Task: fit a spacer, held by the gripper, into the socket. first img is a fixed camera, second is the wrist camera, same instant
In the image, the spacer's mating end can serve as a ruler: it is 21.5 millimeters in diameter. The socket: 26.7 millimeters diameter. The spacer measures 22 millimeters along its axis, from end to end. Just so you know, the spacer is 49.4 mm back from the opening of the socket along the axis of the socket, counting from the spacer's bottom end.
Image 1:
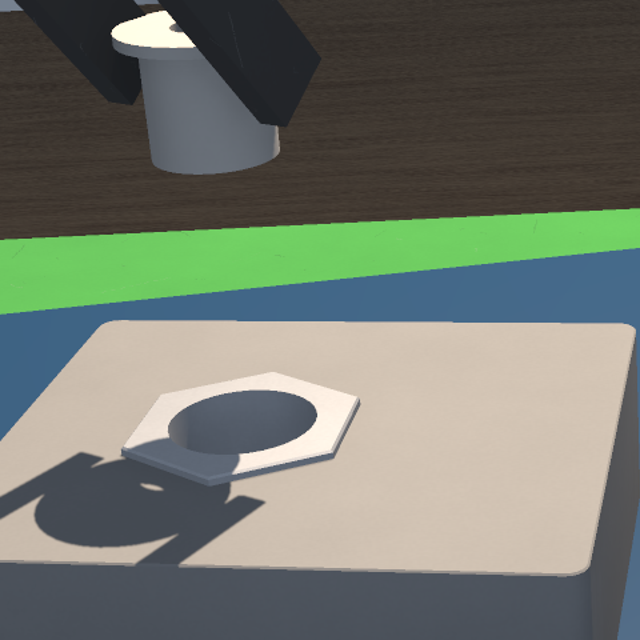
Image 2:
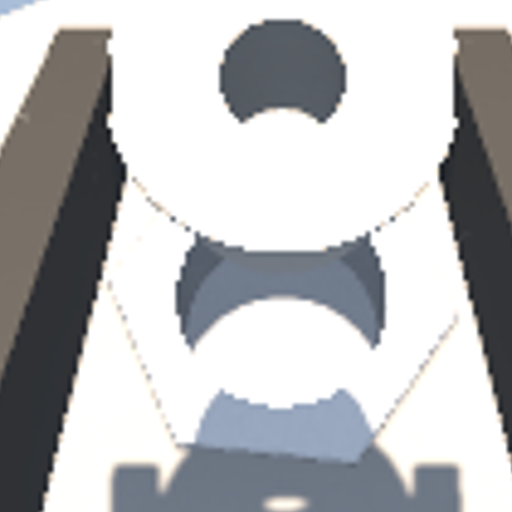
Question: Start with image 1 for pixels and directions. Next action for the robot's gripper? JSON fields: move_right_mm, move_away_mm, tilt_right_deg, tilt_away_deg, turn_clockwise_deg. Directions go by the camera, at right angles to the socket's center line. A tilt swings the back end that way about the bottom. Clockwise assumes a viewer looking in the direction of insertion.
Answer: {"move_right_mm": -1.1, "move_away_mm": -1.2, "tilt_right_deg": 0, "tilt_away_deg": 0, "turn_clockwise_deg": 0}
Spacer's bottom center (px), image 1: (216, 154)
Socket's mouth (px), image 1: (242, 421)
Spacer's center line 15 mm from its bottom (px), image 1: (206, 67)
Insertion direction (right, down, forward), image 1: [0.05, 0.91, 0.42]
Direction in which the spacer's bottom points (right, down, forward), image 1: [0.04, 0.91, 0.42]
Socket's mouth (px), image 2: (281, 296)
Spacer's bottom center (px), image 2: (281, 161)
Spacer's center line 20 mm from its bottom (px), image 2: (282, 86)
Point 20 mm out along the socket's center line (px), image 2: (281, 256)
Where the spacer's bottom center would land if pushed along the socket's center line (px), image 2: (282, 284)
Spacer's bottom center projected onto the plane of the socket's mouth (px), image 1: (248, 417)
